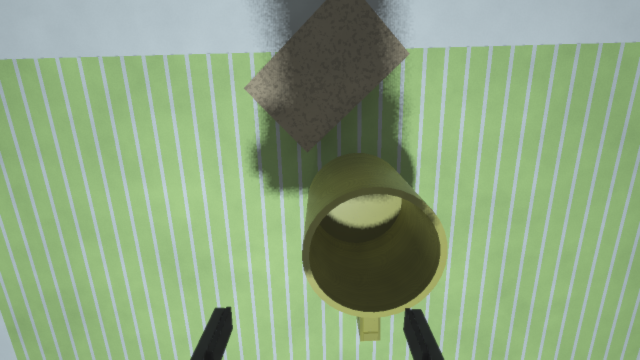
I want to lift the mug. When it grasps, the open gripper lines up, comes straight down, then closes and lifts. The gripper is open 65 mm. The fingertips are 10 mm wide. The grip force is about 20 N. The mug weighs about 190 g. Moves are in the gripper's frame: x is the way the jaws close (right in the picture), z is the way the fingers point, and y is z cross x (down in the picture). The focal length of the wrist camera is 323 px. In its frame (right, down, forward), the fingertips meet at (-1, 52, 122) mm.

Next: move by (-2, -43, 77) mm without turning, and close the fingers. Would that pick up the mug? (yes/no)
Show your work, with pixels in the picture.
Open fingertips: (258, 161) and (372, 162)
Their height above the table: 46 mm
Way in: a finger hits the mug at (384, 187).
Answer: no

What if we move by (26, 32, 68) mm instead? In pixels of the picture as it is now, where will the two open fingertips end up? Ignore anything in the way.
(307, 286) and (413, 287)

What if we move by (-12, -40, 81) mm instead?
(243, 165) and (354, 166)
